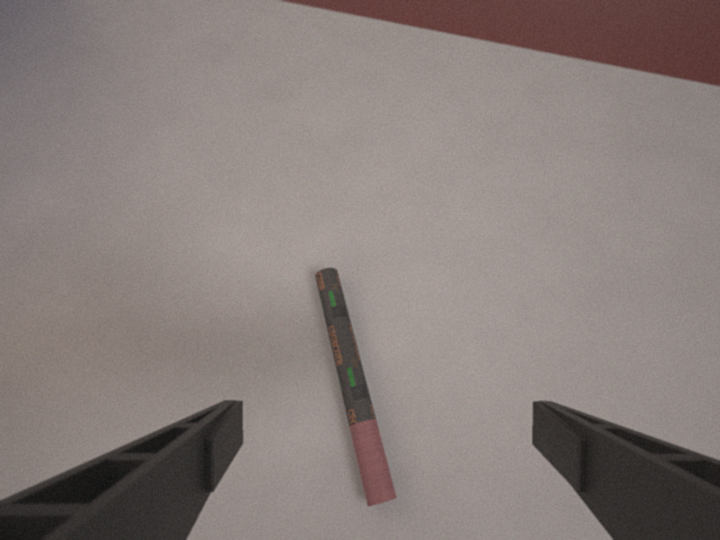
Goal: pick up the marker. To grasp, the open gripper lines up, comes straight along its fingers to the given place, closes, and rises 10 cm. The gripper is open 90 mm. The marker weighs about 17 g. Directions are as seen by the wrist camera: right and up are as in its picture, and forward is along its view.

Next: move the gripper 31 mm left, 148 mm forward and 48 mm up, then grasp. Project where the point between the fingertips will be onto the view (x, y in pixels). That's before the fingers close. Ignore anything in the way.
(327, 268)

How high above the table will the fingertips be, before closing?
10 mm

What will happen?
It's held firmly, and lifts cleanly.

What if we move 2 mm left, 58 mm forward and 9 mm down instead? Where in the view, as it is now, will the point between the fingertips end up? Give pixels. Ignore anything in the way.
(375, 393)

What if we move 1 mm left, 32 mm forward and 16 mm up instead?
(378, 349)
